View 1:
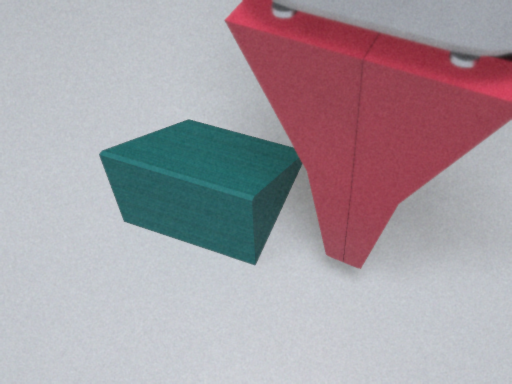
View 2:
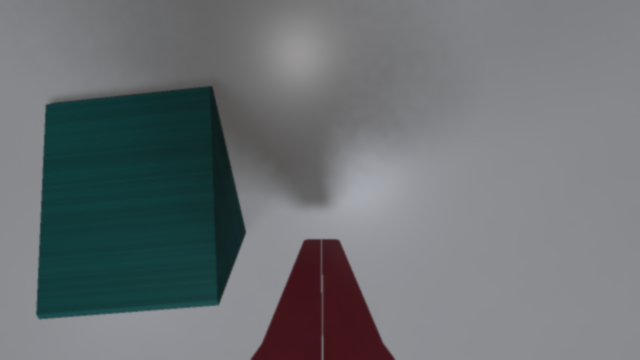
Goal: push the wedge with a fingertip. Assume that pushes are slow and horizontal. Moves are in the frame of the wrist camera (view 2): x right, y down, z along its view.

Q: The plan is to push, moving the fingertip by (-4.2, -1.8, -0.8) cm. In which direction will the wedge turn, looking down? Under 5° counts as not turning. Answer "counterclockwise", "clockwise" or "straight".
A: counterclockwise

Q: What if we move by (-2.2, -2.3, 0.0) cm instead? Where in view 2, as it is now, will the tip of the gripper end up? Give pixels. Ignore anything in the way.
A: (261, 179)

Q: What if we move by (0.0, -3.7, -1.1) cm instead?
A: (321, 134)
